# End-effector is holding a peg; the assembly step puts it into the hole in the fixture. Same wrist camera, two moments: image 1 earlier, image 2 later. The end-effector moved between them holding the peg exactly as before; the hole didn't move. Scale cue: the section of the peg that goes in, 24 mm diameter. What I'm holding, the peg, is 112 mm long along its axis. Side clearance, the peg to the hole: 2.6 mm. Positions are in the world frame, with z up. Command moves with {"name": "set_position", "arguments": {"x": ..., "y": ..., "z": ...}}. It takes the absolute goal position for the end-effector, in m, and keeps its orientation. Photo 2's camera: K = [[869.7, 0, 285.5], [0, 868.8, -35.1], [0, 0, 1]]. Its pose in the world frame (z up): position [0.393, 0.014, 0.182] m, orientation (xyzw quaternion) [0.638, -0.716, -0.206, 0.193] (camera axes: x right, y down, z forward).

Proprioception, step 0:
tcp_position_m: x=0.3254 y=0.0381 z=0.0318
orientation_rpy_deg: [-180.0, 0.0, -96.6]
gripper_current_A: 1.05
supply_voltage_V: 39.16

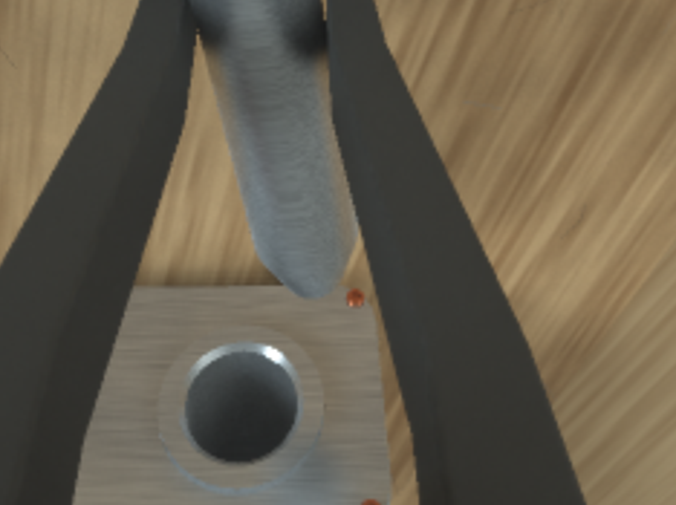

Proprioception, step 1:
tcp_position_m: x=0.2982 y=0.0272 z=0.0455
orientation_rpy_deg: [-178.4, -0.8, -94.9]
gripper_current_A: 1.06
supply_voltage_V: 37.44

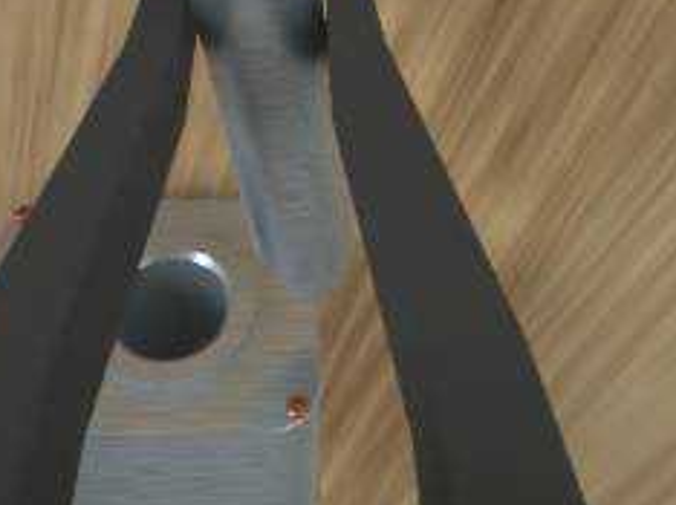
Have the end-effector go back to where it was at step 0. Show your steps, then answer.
Now at x=0.2982 y=0.0272 z=0.0455
Move by x=0.0272 y=0.0109 z=-0.0137
x: 0.2982 + 0.0272 = 0.3254
y: 0.0272 + 0.0109 = 0.0381
z: 0.0455 - 0.0137 = 0.0318
=> {"name": "set_position", "arguments": {"x": 0.3254, "y": 0.0381, "z": 0.0318}}
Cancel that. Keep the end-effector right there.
{"name": "set_position", "arguments": {"x": 0.2982, "y": 0.0272, "z": 0.0455}}
